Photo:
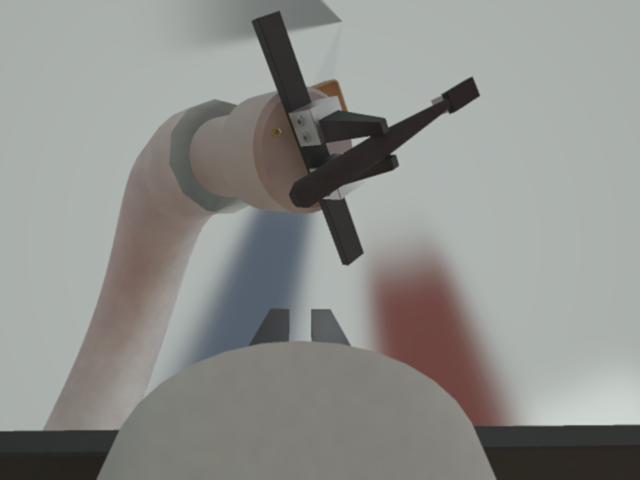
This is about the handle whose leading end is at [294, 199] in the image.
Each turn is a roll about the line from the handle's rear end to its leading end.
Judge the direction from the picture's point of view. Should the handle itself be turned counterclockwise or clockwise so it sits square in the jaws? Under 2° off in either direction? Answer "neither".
Clockwise
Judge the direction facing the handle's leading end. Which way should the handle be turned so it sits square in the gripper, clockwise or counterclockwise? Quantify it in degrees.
12° clockwise
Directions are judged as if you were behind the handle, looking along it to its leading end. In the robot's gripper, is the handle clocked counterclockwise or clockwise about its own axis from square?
Clockwise
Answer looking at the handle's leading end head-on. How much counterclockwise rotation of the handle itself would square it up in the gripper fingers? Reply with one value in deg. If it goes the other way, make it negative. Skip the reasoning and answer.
-12
